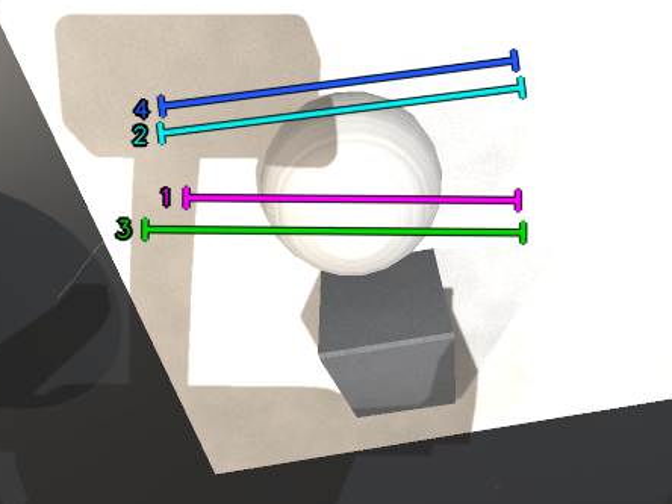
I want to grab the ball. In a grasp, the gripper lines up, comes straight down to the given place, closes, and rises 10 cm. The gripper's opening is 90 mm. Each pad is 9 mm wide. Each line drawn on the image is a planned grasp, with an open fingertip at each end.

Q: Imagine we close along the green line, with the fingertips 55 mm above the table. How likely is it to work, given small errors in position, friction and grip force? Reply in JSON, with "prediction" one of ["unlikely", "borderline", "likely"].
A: {"prediction": "unlikely"}
